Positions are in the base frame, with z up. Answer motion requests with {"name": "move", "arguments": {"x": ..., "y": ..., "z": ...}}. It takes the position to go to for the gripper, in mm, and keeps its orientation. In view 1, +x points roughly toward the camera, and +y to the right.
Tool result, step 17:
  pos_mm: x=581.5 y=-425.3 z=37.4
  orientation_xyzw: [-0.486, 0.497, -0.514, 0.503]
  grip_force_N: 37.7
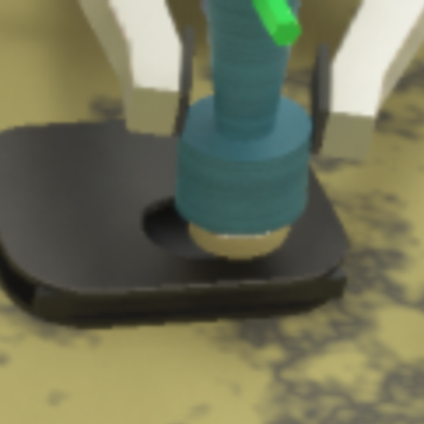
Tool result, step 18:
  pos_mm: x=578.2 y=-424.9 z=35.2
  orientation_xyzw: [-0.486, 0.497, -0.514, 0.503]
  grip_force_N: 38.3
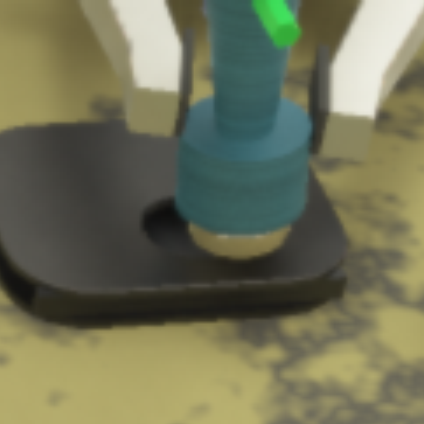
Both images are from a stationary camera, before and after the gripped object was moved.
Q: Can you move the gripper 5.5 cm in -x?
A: {"name": "move", "arguments": {"x": 523.2, "y": -424.9, "z": 35.2}}
